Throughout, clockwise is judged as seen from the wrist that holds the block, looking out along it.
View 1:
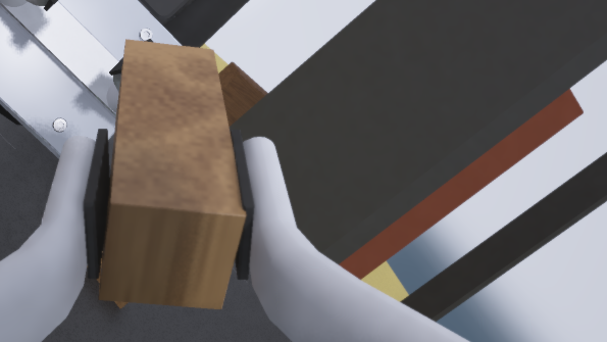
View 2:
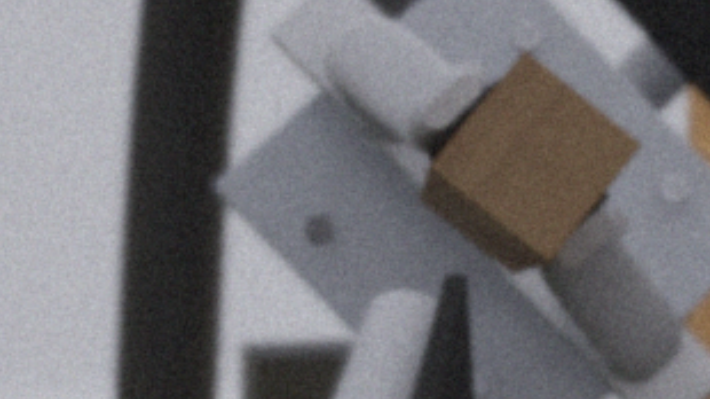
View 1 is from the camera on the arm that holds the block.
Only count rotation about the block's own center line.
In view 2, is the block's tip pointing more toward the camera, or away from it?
toward
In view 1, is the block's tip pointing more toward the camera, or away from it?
away
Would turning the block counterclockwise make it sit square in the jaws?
yes
